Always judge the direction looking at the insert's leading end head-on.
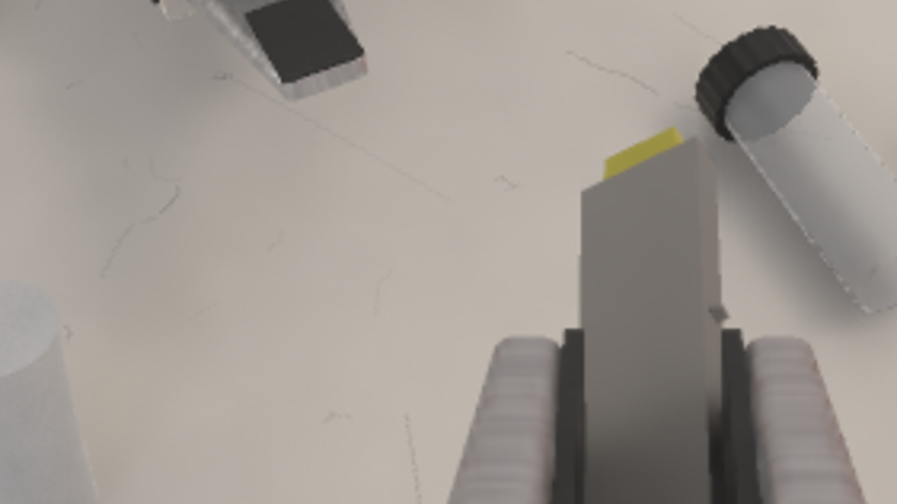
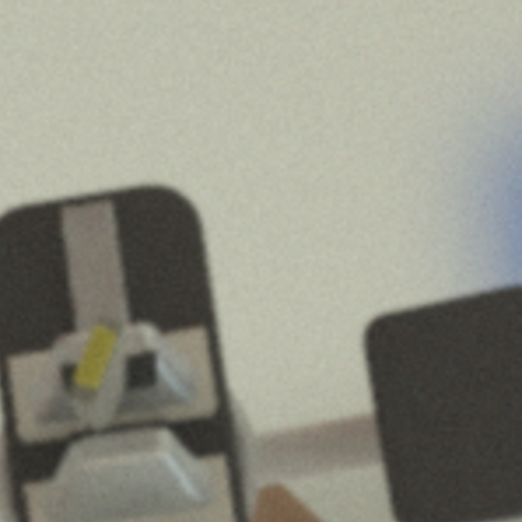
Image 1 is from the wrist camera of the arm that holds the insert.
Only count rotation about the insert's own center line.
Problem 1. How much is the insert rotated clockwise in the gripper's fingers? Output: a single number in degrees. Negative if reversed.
29
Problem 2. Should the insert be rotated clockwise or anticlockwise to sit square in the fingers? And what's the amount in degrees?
29° anticlockwise
